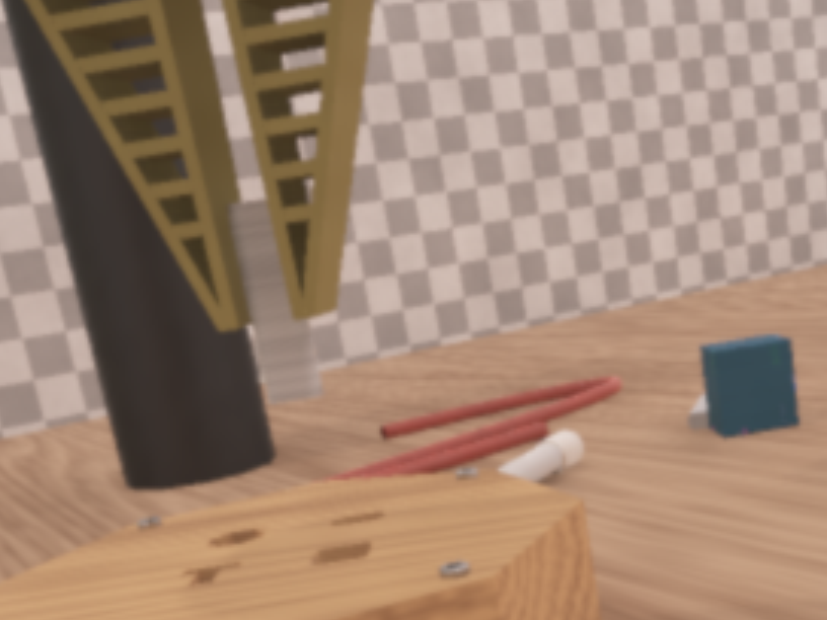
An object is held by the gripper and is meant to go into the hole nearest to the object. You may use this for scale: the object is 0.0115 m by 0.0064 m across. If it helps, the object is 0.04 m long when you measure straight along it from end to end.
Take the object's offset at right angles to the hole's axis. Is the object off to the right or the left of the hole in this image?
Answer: The left
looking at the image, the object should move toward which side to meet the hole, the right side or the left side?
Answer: the right side
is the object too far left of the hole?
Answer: yes
